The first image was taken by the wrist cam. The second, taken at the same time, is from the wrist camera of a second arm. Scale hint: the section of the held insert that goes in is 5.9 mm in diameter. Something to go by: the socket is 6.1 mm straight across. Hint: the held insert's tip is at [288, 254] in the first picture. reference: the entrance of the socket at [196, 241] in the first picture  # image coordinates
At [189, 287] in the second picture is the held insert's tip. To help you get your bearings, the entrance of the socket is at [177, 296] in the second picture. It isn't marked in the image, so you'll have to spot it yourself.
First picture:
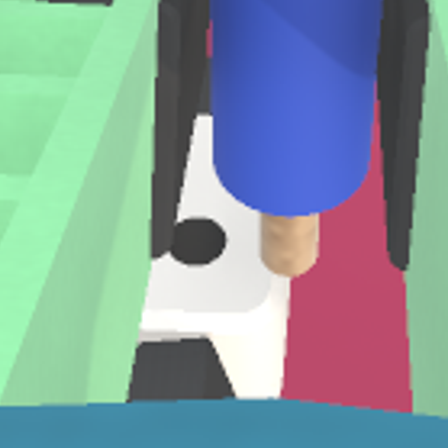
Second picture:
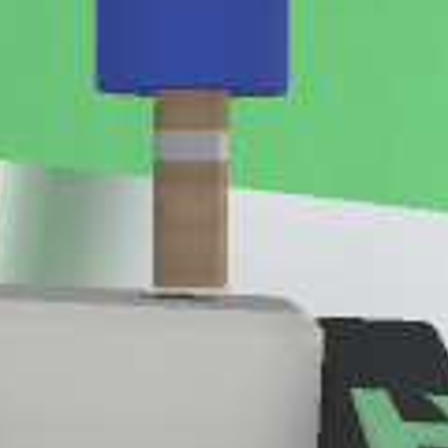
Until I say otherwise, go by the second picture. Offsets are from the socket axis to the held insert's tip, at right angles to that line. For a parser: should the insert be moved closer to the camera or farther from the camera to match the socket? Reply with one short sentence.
It should be moved closer to the camera.
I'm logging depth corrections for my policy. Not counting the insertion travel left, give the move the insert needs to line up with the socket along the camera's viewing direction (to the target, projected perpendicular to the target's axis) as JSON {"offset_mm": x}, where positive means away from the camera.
{"offset_mm": -9}
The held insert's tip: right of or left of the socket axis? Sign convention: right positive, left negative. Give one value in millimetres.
1
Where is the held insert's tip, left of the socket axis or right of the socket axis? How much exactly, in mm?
Right, 1 mm
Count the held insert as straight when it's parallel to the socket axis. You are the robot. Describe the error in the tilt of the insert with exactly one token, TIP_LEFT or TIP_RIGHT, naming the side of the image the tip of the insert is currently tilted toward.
TIP_RIGHT
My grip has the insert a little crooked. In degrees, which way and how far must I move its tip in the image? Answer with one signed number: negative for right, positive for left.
2.0°
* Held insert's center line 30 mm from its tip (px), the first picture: [295, 44]
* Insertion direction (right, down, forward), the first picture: [-0.07, 0.74, 0.67]
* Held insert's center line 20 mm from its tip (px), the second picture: [192, 29]
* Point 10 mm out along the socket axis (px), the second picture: [183, 159]
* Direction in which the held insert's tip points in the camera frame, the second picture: [-0.01, 1.00, 0.08]
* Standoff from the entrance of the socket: 0 mm
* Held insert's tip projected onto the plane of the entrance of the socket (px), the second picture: [189, 291]
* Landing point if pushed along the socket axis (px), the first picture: [288, 255]
